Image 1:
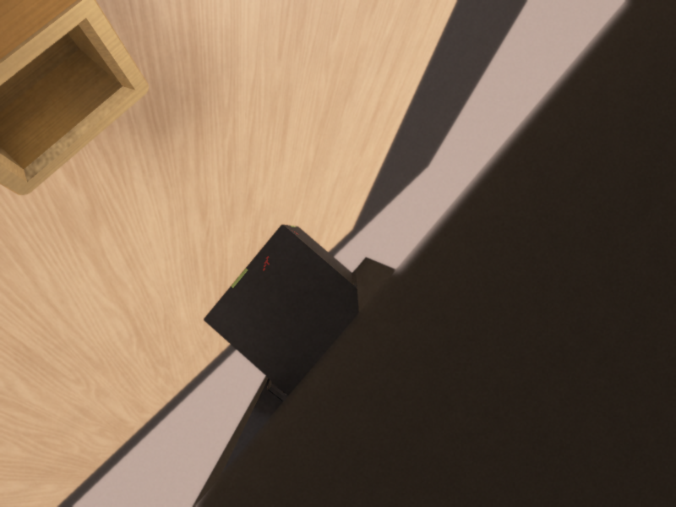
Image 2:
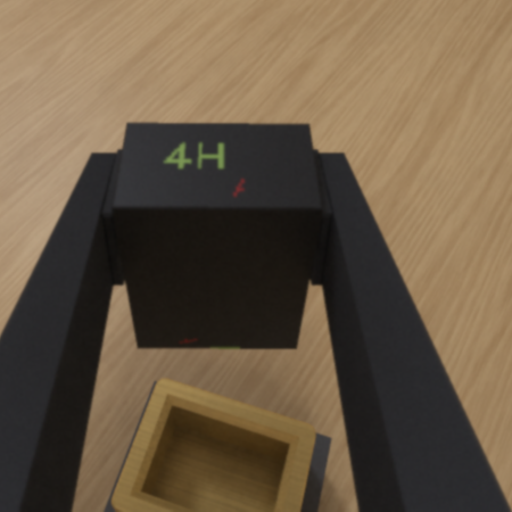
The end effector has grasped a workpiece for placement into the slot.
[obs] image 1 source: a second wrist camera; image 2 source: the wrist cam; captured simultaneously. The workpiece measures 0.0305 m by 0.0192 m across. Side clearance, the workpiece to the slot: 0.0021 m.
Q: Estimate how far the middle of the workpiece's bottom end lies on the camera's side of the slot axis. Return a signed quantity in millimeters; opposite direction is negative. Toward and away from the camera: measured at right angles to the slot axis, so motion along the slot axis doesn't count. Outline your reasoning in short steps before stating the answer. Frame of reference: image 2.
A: Image 2: leading end at [217, 306], slot at [217, 465]
Image 1: leading end at [253, 269], slot at [54, 106]
Let g be the gap along the axis, d the offset away from image 2's camera, and s the offset to the right in image 2
s ≈ 0.8 mm
In image 2 it looks 29.0 mm out along the axis: 0.22 g + 0.97 d - 0.01 s = 29.0
In image 1 it looks 55.5 mm out along the axis: 0.73 g + 0.66 d + 0.21 s = 55.5
Solving: g = 61.3 mm, d = 16.0 mm
=> -16.0

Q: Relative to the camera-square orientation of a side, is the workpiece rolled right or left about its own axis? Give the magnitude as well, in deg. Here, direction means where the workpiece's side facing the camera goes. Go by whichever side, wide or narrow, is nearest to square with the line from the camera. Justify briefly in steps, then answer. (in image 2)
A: Across its leading end, its midline runs from [142, 306] to [292, 306]
Square to the camera, that would run from [142, 306] to [292, 306]
So it's rolled about 0°
=> 0°

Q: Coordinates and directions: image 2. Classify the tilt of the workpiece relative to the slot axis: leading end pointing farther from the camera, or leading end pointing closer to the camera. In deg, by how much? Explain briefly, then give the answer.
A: If it were straight, the workpiece would be seen about 26° from end-on
It's seen about 32° from end-on
Its back end leans 32 - 26 = 6° farther from the camera, so its leading end points closer to the camera
=> 6° closer

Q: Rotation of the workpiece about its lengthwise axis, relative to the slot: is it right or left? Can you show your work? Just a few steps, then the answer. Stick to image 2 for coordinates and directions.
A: Across its leading end, its midline runs from [142, 306] to [292, 306]
Matched to the slot, that would run from [147, 287] to [291, 326]
So it's rolled about 18° right
=> right

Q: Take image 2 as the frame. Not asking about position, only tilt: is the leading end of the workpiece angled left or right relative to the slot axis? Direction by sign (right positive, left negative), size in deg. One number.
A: -1
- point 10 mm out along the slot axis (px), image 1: [80, 130]
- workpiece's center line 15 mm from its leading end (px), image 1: [296, 307]
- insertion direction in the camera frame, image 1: [-0.75, -0.64, 0.17]
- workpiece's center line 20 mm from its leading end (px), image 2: [217, 245]
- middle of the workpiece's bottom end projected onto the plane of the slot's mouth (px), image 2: [218, 406]
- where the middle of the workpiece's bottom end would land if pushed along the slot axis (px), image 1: [96, 126]
